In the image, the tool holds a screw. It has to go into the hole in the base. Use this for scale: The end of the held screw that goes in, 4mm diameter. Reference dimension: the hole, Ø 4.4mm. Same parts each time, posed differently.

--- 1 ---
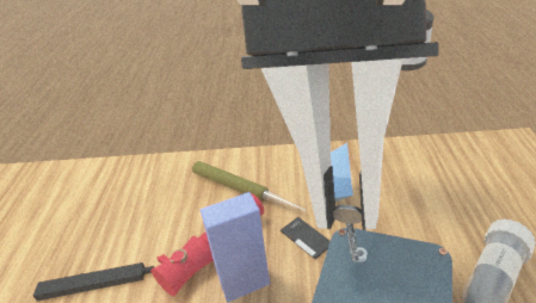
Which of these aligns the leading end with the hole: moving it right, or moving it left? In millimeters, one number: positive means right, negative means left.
2
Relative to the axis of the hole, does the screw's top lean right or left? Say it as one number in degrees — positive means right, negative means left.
-9

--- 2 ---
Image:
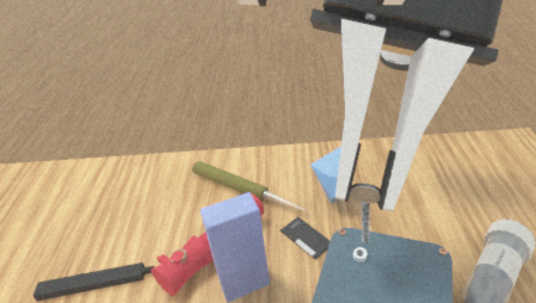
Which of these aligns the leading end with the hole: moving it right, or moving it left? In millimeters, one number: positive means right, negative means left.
-3
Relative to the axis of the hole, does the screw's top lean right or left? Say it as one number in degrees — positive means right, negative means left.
-4
